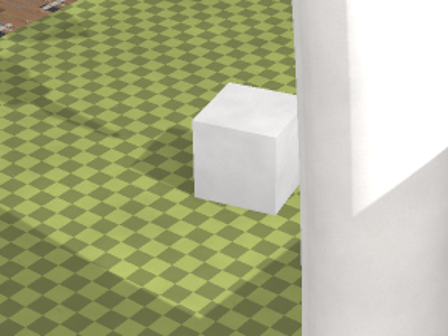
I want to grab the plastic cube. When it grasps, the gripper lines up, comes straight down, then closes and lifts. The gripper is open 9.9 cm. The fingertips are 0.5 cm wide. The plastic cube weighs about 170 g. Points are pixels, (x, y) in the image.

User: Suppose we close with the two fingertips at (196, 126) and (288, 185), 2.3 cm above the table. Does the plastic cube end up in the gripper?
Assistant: Yes.
